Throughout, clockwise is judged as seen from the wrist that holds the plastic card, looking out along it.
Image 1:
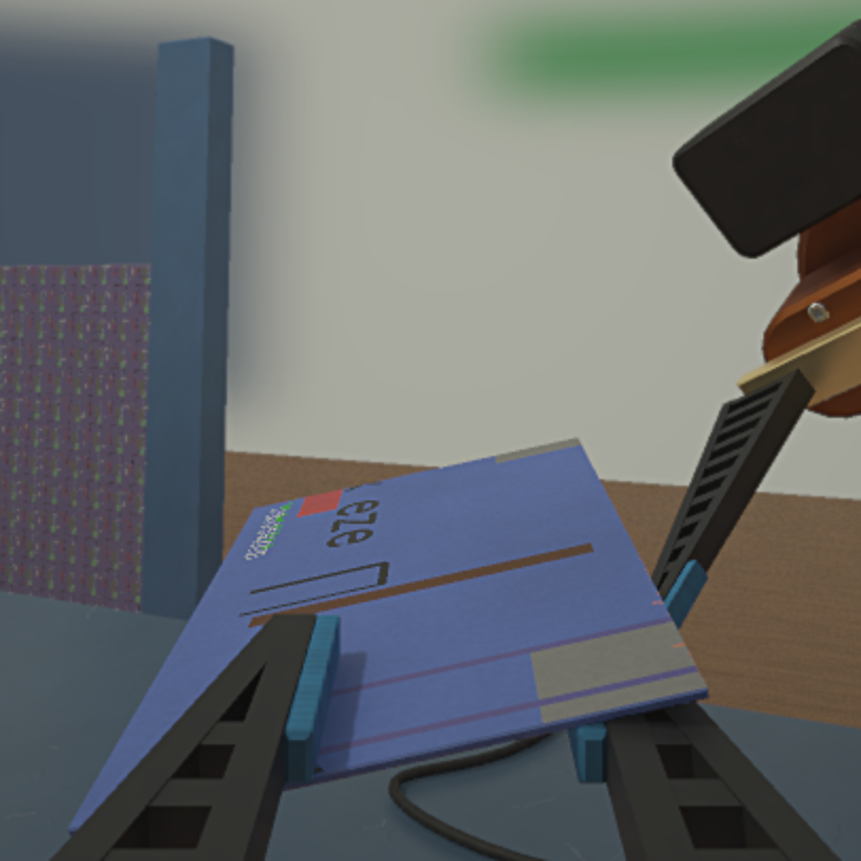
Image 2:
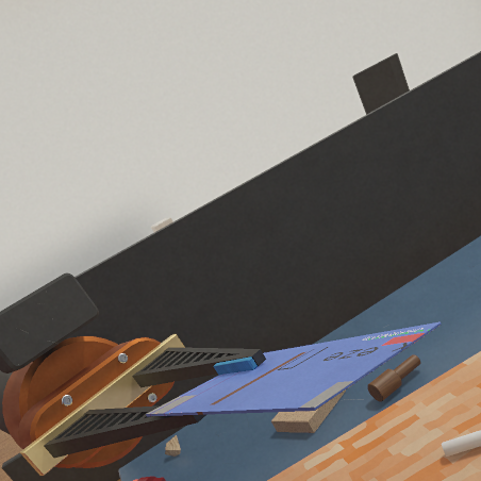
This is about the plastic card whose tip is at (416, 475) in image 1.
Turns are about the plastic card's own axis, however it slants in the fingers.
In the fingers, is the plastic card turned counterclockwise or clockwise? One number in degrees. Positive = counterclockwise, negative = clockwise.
+12
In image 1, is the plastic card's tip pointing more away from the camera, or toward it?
away
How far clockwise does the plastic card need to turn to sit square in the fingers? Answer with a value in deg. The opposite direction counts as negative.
+12
